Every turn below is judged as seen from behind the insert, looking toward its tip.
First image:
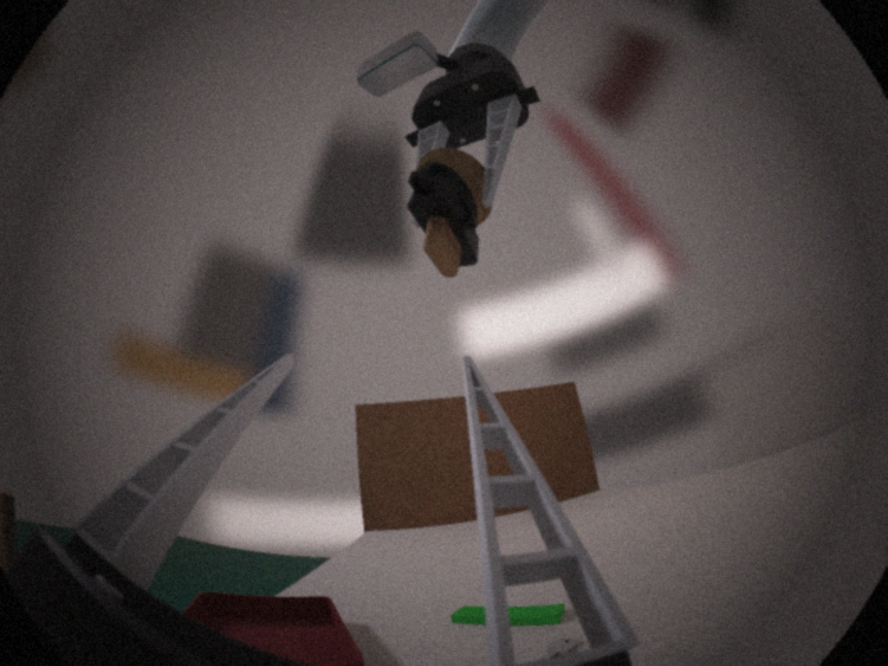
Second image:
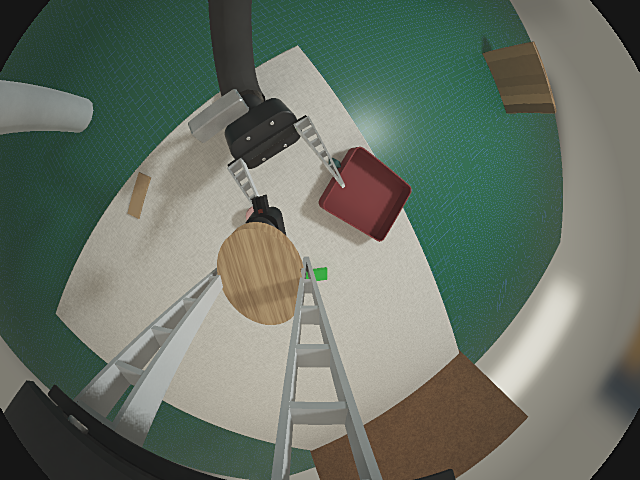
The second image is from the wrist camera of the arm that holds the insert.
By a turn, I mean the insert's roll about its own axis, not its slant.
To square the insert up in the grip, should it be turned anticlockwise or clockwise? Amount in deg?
8 degrees clockwise
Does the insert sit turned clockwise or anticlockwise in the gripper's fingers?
anticlockwise
